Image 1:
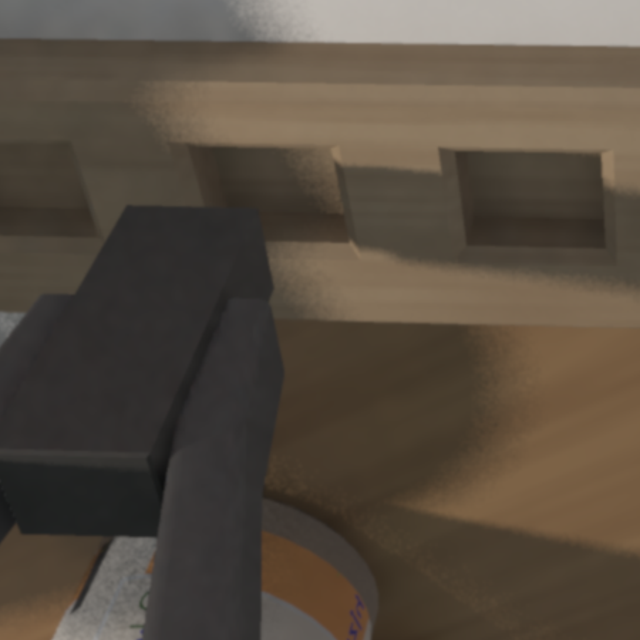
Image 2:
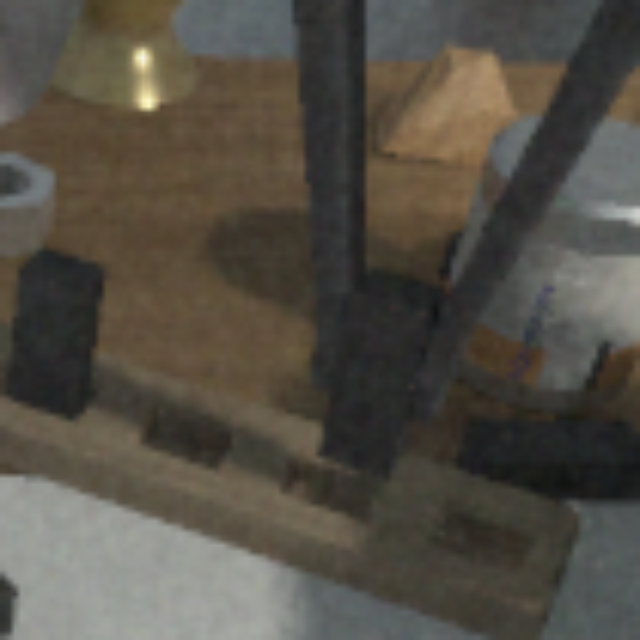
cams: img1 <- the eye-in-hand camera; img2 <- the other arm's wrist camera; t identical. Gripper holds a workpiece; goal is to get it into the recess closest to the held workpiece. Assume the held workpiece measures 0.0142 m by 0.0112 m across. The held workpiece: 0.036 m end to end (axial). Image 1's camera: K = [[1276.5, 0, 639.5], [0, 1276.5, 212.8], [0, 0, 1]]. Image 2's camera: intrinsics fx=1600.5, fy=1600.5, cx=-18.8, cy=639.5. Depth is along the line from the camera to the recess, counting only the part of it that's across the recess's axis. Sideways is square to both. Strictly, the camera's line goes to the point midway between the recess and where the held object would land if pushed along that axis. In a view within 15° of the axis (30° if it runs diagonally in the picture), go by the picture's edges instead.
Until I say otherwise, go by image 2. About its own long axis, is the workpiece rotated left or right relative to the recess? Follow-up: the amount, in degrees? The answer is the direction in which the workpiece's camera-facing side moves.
2 degrees left
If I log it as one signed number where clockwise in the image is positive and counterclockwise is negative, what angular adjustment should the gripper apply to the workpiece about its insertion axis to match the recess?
-2°
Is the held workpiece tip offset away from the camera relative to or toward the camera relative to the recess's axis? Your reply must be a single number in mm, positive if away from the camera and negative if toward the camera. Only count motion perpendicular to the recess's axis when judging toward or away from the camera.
-2
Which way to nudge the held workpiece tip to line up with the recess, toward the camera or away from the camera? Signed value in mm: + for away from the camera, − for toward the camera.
2
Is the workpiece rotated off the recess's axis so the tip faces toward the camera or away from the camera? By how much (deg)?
0 degrees
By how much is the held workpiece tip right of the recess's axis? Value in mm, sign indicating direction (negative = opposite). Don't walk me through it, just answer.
4
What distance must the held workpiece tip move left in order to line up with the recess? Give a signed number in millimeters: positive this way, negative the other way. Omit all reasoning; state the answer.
4
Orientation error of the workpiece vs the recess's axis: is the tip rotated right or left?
right
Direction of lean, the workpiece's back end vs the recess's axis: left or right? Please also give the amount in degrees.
2 degrees left
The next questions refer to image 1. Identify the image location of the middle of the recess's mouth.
(267, 203)
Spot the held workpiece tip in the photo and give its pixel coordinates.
(203, 245)
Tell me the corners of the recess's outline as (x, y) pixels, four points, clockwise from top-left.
(183, 153), (327, 155), (346, 250), (209, 247)
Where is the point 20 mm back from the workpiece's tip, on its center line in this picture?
(142, 372)
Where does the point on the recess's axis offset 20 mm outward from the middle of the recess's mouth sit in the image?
(211, 316)
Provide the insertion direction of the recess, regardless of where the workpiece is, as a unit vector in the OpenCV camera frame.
[0.06, -0.60, 0.80]
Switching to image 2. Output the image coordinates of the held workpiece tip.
(361, 454)
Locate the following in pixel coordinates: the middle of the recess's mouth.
(332, 484)
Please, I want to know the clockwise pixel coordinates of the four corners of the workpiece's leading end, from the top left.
(335, 428), (405, 450), (387, 481), (316, 458)
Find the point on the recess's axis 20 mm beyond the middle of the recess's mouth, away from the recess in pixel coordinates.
(355, 400)
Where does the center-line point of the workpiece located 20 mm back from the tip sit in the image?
(382, 366)
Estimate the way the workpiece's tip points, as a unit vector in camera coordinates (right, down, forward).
[-0.03, 0.73, 0.68]
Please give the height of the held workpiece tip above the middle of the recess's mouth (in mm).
10
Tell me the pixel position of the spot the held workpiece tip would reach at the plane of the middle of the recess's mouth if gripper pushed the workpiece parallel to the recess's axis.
(350, 494)
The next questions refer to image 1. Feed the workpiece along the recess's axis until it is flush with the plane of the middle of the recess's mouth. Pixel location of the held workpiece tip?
(230, 193)
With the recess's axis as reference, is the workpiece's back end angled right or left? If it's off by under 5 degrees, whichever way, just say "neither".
neither
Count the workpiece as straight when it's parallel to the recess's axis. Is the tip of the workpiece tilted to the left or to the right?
The tip is tilted to the left.
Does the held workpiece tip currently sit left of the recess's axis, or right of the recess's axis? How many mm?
4 mm left
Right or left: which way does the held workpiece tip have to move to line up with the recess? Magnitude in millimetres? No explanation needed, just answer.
4 mm right
